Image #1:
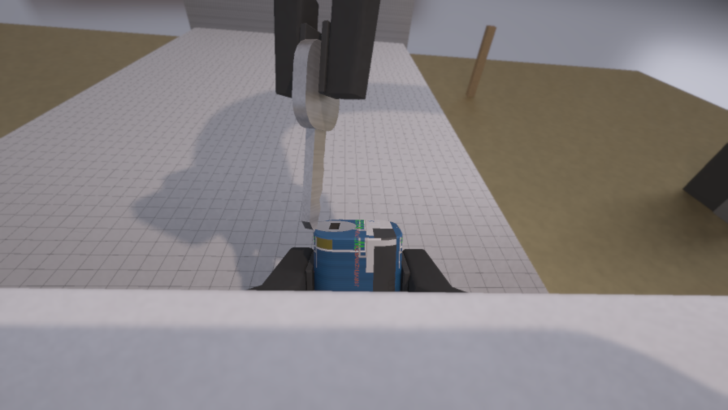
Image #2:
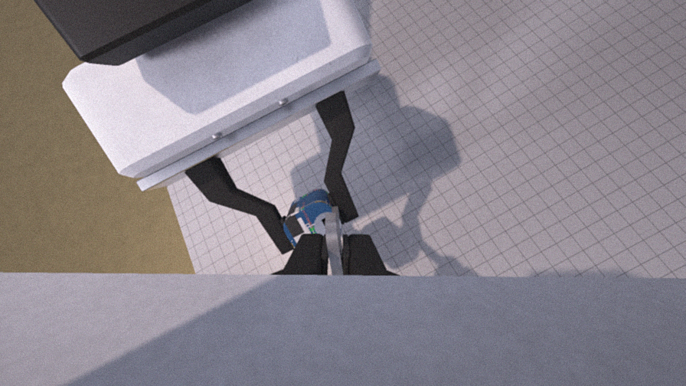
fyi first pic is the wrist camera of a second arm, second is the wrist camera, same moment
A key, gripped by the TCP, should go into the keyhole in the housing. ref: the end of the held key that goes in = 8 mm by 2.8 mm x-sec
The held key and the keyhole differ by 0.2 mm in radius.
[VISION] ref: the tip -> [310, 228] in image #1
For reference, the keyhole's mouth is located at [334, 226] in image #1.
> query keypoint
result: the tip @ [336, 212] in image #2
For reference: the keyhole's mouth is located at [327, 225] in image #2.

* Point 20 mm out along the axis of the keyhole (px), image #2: [328, 239]
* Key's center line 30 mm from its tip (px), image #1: [316, 129]
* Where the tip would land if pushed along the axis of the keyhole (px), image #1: [310, 229]
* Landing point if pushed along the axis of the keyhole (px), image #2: [336, 212]
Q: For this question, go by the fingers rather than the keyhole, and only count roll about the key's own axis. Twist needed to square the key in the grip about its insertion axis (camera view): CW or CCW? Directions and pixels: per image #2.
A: CW
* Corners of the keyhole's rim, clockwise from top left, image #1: [331, 222], [340, 223], [338, 229], [328, 229]
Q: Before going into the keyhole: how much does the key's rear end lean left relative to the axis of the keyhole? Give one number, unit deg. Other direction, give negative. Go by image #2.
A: 4
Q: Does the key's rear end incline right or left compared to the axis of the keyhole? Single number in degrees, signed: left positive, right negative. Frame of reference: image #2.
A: 4
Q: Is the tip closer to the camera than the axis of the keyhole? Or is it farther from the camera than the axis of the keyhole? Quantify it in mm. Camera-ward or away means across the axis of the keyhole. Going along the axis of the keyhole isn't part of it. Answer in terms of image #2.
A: Closer, 6.3 mm
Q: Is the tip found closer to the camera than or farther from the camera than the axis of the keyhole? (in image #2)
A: Closer
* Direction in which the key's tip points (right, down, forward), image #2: [-0.02, -0.24, 0.97]
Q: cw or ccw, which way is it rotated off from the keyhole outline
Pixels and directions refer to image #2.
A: cw
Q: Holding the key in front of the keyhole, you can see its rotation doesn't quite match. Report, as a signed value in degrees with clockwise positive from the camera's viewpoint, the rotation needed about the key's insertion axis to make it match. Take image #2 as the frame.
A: -18 degrees
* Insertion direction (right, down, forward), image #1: [-0.02, 0.98, 0.18]
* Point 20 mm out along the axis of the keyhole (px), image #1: [334, 163]
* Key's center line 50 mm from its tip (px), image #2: [335, 256]
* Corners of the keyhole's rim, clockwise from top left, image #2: [321, 219], [326, 216], [333, 230], [328, 233]
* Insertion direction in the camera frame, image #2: [-0.08, -0.21, 0.97]
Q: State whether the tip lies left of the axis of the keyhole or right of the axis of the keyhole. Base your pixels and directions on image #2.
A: Right
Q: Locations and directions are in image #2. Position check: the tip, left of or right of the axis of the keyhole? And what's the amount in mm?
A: Right, 5.3 mm
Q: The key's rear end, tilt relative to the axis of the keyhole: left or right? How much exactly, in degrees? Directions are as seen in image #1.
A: Right, 4 degrees
